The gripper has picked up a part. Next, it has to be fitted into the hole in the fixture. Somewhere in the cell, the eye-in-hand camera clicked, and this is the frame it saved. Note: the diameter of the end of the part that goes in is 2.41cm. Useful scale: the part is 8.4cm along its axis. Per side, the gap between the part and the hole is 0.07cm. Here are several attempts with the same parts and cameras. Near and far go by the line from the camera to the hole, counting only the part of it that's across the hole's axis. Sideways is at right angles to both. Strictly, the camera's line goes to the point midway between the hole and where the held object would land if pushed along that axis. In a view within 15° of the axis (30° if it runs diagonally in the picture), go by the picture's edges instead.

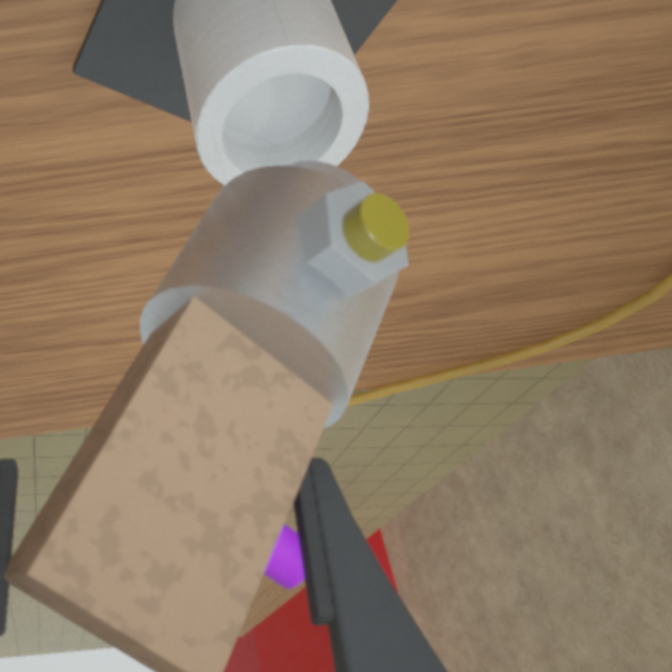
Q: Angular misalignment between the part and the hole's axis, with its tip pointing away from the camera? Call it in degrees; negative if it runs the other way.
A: 14
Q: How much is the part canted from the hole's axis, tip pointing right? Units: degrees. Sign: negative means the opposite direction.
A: 29
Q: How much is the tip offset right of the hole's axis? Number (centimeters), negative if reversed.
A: 0.2
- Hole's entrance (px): (282, 129)
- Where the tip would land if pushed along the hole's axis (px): (291, 125)

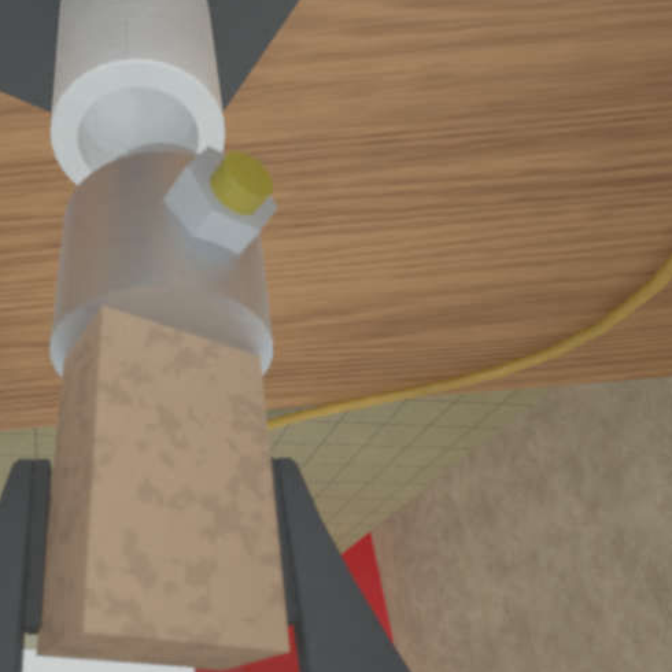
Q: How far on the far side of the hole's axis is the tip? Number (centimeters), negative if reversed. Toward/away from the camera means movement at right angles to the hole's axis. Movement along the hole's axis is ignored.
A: -0.2
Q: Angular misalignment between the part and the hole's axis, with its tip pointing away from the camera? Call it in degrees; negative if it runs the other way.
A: 1
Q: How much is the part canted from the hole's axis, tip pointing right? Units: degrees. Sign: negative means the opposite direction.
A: 2
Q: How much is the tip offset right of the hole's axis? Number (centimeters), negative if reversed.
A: 0.4
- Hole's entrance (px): (138, 142)
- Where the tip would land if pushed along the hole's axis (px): (158, 134)

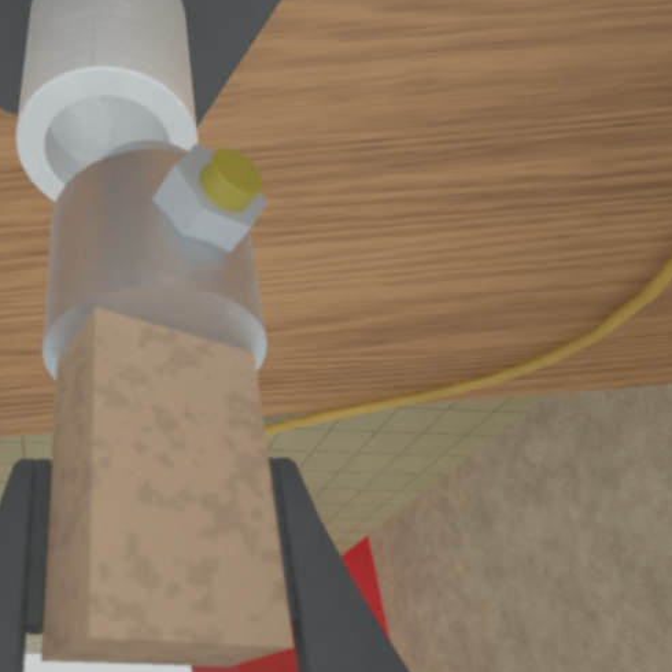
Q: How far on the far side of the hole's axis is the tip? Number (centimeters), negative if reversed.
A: -0.1
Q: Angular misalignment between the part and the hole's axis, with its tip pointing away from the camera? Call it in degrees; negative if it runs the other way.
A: 0
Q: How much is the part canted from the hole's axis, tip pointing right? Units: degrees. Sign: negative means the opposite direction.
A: 0
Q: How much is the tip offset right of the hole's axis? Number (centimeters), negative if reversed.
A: 0.8
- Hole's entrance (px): (108, 152)
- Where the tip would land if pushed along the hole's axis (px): (147, 149)

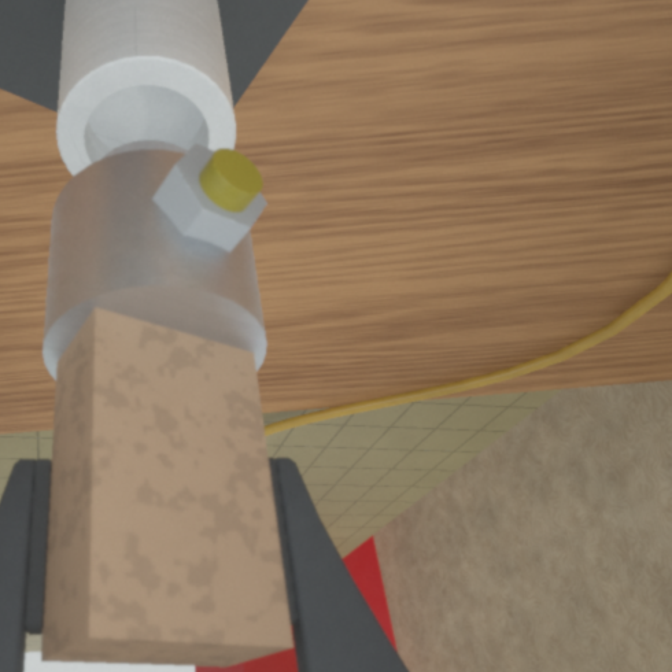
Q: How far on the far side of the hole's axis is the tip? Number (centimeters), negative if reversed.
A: 0.0
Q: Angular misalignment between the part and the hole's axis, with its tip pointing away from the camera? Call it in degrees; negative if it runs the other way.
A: 0
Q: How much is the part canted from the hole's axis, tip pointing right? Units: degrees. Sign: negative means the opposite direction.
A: 0
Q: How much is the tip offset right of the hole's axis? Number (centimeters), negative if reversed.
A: 0.0
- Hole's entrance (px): (147, 142)
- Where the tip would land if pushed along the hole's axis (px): (147, 142)

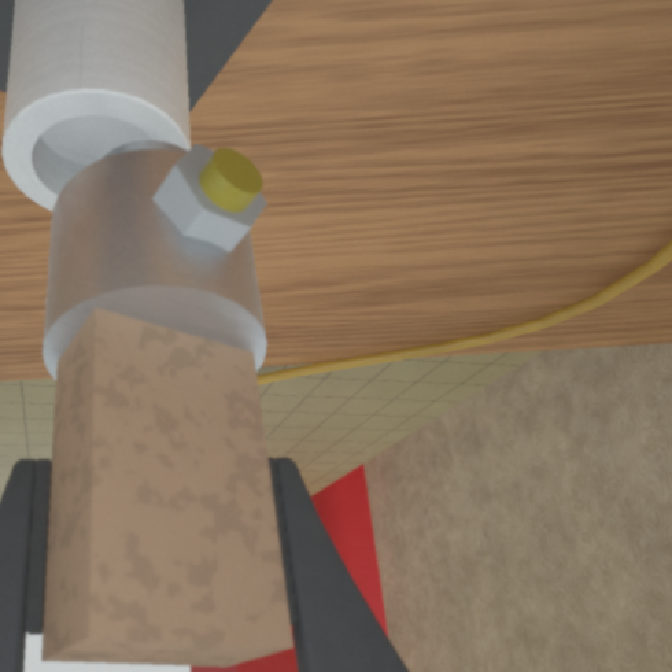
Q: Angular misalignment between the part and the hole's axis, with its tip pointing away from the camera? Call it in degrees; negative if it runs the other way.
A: 9
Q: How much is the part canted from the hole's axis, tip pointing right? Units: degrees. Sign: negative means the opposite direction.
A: 0
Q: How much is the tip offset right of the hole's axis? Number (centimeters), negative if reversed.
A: 1.0
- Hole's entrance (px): (98, 165)
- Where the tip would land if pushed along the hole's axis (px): (148, 166)
